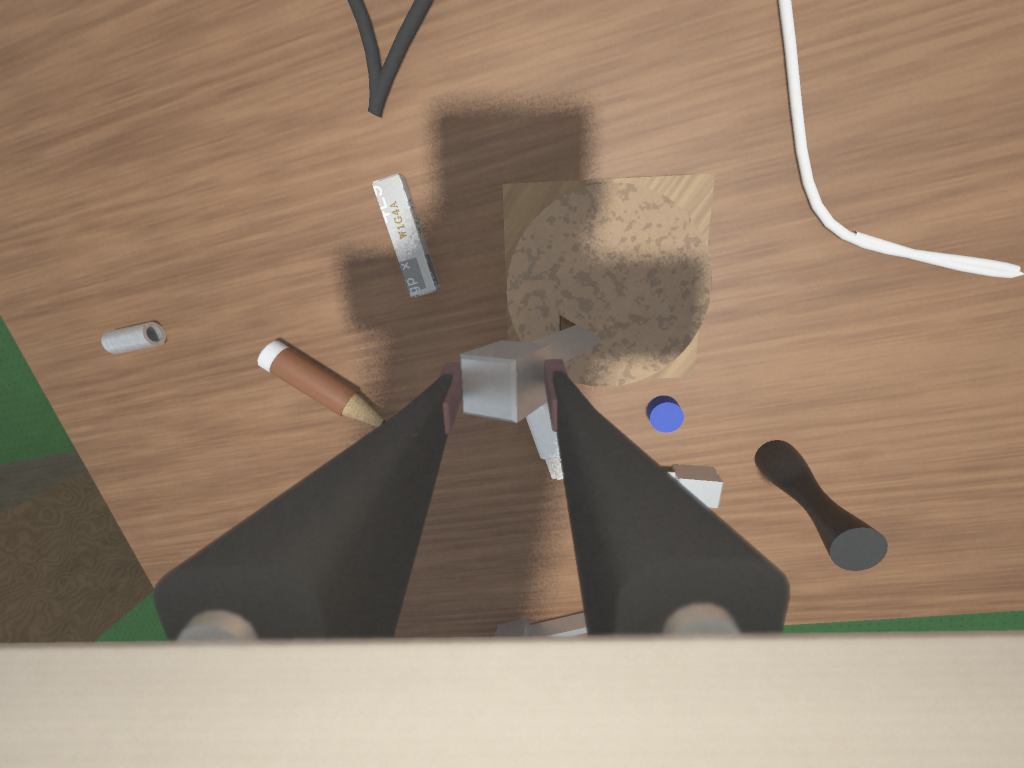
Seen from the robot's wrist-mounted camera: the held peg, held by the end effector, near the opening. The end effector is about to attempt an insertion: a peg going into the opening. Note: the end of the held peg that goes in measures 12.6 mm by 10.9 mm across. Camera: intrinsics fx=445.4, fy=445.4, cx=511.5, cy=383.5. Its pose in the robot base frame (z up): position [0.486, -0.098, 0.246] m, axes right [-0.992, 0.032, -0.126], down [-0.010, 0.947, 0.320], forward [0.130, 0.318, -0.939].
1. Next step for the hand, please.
Tilt the peg's rear end 21 degrees to the right and 2 degrees toward the bottom of the picture, pivoting on its tip. Shift the peg 7 mm to the left and 2 mm toward the top of the picture. Then slide it straight in.

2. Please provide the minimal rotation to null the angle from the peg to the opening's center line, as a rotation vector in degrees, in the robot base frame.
[-3, -21, 0]

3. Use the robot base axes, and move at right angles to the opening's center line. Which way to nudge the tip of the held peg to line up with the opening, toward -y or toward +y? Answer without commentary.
-y

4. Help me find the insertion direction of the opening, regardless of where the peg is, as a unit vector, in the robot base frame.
[0.00, 0.00, -1.00]

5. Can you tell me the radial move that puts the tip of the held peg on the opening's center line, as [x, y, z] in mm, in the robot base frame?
[7.3, -2.2, 0.0]

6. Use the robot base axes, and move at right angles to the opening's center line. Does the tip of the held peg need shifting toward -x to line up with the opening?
no

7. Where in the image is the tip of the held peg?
(586, 339)

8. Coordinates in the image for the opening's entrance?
(568, 330)

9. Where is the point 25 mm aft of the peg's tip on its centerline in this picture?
(563, 350)

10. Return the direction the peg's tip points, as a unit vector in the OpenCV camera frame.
[0.47, -0.25, 0.85]

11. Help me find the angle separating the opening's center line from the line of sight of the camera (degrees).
12

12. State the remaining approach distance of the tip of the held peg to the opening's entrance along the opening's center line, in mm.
Unclear from nearly end-on: roughly 1 to 21 mm. A look from the side would settle it.

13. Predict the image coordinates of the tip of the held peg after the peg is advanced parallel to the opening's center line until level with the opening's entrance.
(585, 335)

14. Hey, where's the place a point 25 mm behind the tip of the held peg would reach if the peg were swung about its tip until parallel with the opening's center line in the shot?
(588, 355)
